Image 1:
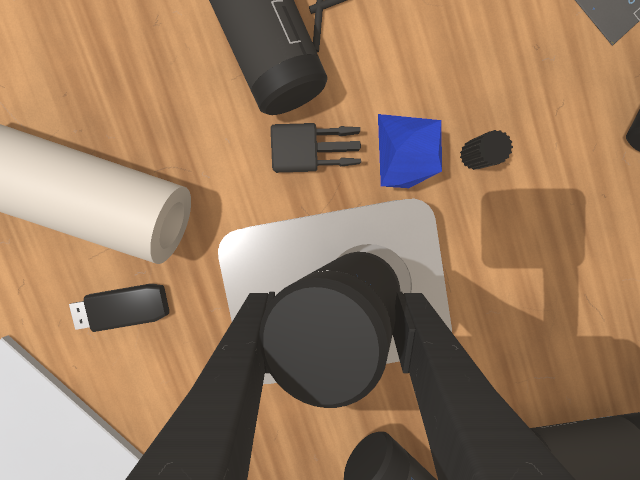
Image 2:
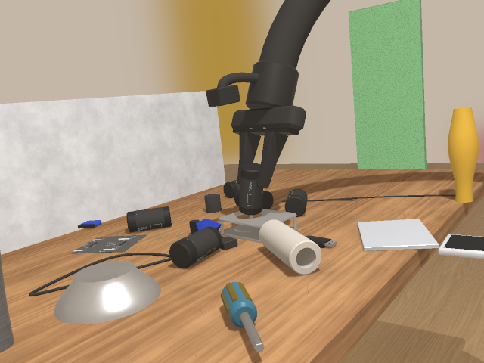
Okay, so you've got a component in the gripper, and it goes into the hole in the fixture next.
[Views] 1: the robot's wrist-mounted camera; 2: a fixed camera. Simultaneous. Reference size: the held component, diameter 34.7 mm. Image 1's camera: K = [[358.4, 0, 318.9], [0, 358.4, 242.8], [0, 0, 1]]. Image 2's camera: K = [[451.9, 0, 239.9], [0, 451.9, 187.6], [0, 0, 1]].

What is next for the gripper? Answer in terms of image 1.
Tilt the component's tail end 15 deg right, pivoting on its leading end. Shift the component 4.6 mm right. Then guide it straight in.
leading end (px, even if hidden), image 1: x=360, y=289
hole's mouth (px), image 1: x=368, y=287
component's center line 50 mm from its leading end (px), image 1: x=336, y=322
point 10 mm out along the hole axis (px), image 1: x=371, y=292
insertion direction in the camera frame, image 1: [0.00, -0.10, 1.00]
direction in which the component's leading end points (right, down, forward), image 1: [0.26, -0.08, 0.96]
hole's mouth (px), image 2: x=249, y=215
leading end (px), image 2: x=250, y=210
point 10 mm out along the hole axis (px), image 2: x=248, y=208
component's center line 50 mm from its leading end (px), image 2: x=251, y=179
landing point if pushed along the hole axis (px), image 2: x=250, y=215
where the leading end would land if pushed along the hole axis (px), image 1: x=358, y=285
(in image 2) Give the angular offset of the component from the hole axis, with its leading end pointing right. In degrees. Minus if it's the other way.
-8
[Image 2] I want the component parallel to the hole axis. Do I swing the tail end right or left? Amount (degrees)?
left, 8 deg
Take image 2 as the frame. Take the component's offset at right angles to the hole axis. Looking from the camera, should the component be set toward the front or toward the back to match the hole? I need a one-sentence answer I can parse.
It should be set toward the back.
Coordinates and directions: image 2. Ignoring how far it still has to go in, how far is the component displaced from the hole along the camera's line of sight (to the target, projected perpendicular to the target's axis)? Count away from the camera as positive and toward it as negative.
-4.1 mm
